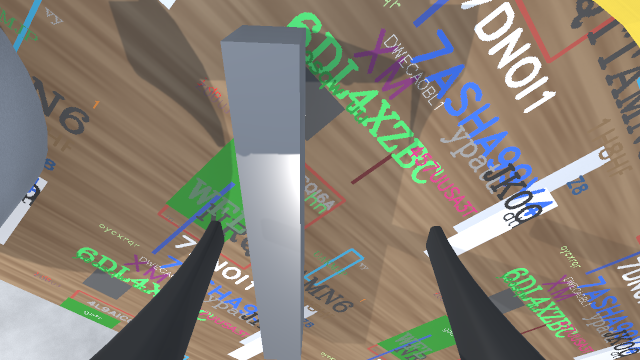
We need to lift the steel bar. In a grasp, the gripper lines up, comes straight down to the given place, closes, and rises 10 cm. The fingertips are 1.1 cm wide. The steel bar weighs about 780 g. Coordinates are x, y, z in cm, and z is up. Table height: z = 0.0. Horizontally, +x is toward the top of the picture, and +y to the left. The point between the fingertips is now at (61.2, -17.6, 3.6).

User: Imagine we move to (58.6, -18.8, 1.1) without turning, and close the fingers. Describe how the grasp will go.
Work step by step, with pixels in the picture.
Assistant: Open fingertips: (273, 235) and (430, 238)
Their height above the table: 1.1 cm
Way in: a finger hits the steel bar at (266, 253).
Answer: A finger hits the steel bar on the way in.
